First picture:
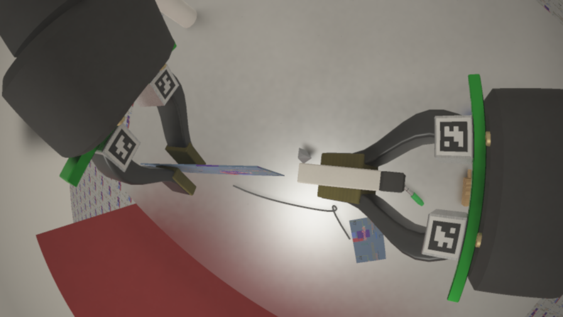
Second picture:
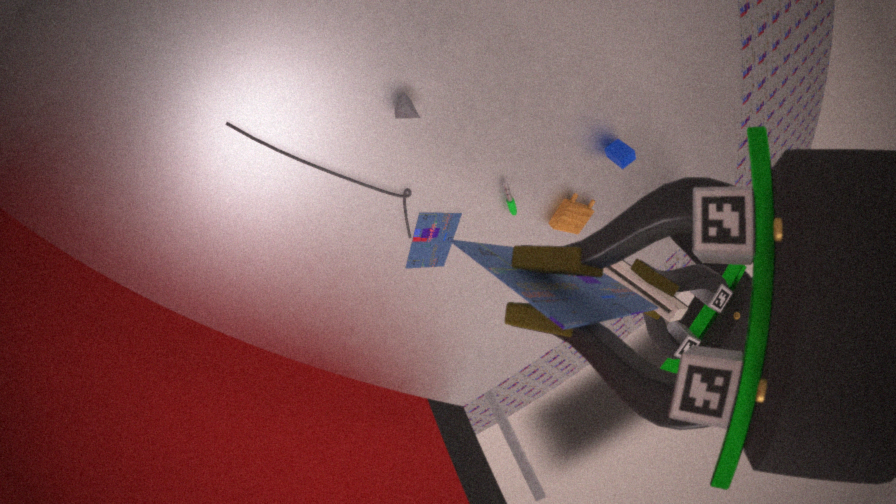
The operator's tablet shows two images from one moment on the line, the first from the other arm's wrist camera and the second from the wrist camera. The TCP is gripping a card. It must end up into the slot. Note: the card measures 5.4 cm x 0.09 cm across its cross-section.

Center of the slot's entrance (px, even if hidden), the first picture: (306, 173)
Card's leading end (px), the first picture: (273, 172)
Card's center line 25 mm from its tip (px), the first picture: (235, 171)
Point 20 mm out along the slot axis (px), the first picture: (272, 169)
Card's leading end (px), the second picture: (614, 280)
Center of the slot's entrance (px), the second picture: (630, 282)
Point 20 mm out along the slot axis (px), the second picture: (618, 280)
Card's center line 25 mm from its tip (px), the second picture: (591, 279)
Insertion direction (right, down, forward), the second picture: [0.72, 0.13, 0.68]
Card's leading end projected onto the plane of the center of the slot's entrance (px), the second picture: (626, 282)
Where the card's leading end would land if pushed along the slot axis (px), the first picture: (306, 175)

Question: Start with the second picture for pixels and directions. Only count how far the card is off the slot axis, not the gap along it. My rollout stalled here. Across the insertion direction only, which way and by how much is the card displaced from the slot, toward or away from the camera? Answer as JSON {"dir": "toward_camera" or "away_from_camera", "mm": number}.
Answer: {"dir": "away_from_camera", "mm": 2.5}

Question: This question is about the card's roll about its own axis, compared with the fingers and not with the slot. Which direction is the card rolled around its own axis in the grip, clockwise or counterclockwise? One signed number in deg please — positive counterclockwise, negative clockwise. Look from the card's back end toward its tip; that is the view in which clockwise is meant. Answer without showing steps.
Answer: -25.0

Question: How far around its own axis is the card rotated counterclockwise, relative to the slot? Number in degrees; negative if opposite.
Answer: 4.1

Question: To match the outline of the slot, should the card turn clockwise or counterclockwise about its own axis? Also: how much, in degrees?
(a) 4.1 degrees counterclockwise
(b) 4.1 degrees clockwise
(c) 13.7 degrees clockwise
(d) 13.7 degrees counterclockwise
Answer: b

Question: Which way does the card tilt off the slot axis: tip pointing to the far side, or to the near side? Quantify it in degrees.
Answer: 3.3 degrees to the near side

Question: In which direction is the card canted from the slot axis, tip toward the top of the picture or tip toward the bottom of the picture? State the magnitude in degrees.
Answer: 4.0 degrees up

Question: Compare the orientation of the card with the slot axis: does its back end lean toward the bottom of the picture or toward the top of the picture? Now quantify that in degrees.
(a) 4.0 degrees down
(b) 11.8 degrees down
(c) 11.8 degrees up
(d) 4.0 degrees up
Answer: a

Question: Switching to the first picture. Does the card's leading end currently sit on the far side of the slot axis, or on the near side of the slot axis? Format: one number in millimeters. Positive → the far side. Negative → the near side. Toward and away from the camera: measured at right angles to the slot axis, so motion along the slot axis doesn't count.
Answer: 2.2

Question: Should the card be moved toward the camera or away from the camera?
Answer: toward the camera

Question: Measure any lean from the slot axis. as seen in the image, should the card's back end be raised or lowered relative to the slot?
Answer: it should be raised.

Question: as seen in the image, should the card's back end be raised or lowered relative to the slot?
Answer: it should be raised.
